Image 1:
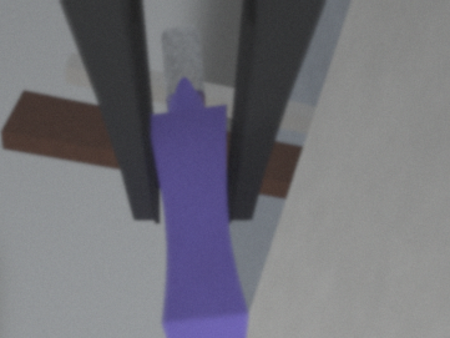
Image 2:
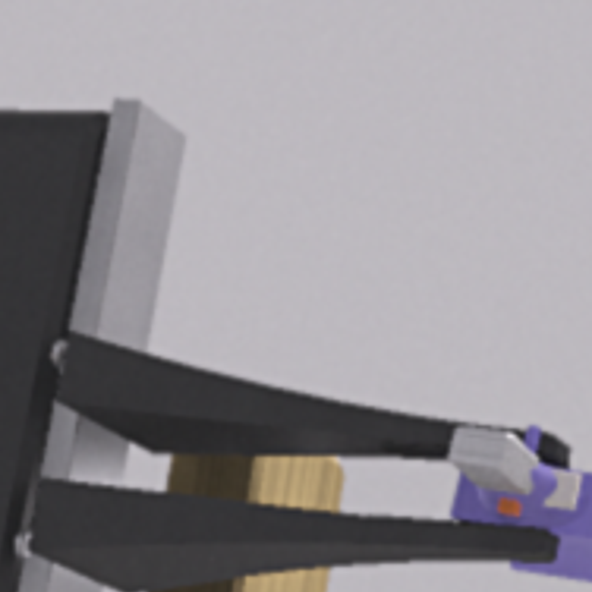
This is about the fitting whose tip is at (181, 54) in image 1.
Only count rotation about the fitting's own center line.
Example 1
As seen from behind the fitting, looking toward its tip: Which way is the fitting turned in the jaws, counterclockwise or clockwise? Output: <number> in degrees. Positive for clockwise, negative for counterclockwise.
-4.0
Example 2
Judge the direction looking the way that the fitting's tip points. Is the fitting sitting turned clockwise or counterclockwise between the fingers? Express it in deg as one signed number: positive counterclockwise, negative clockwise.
4.0
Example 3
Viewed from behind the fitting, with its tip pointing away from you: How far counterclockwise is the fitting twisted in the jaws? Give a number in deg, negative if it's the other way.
4.0
